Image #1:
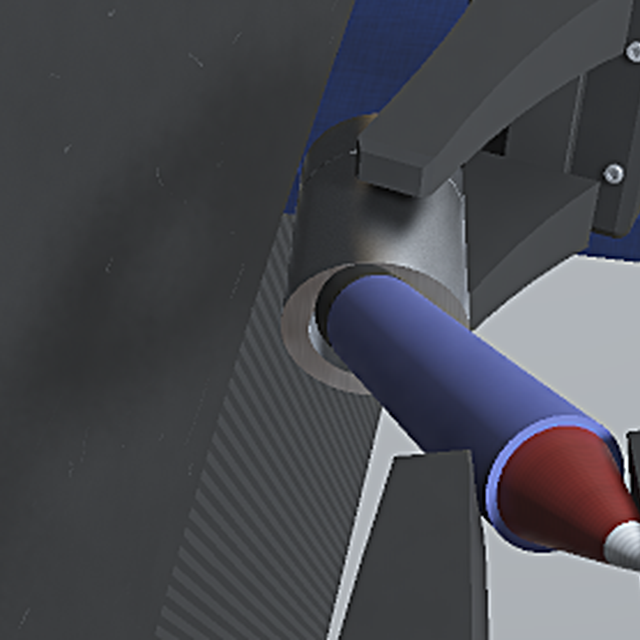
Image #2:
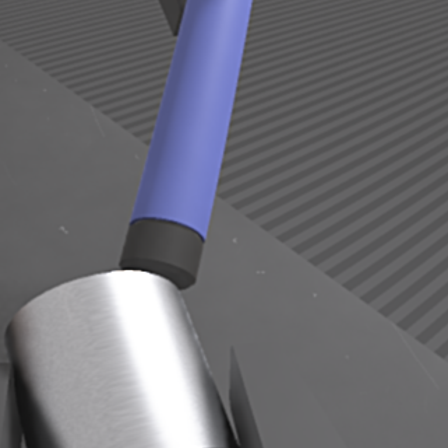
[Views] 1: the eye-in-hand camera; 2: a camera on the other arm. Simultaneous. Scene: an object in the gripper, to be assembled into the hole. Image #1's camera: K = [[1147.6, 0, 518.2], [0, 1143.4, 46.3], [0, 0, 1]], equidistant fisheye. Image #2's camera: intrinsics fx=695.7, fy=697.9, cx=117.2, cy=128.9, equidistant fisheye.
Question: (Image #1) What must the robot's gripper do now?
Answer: Swing the object's tail end 16° to the left and 30° further from the camera, pivoting on its leading end. Move the object 14.0 mm further from the camera. Then slide it straight in.

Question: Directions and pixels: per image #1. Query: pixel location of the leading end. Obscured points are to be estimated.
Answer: (360, 308)

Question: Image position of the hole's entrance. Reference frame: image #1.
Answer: (375, 332)

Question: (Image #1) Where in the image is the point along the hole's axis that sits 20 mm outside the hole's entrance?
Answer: (371, 420)

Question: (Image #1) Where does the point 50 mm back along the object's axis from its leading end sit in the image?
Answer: (473, 412)

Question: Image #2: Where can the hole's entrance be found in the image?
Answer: (94, 327)

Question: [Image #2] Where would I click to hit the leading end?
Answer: (156, 278)

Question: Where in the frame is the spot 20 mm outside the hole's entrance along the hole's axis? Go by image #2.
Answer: (70, 239)

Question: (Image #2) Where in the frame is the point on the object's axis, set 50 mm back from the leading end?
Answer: (205, 64)

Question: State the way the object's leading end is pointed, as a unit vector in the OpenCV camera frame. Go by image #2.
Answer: [-0.25, 0.85, -0.47]

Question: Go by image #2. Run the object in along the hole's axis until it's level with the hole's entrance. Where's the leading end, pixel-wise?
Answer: (170, 316)

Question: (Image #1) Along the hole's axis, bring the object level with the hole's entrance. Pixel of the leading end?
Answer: (362, 271)

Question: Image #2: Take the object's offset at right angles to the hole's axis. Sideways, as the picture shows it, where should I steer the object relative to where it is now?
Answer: Further left

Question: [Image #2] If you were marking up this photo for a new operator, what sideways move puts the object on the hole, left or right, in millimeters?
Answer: Left, 13.3 mm
